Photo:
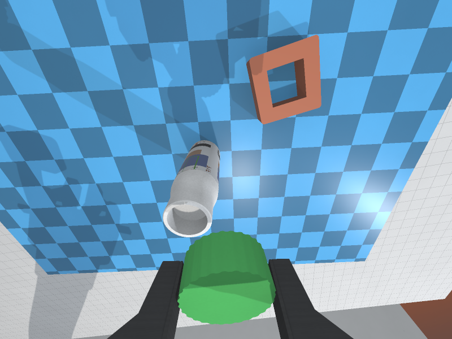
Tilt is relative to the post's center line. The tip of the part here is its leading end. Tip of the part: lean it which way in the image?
Right
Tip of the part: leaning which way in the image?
Left
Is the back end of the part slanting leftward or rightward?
It slants rightward.
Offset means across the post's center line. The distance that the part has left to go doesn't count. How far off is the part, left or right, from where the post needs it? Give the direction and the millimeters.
18.7 mm right
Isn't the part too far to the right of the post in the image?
Yes
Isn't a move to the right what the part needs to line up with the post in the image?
No
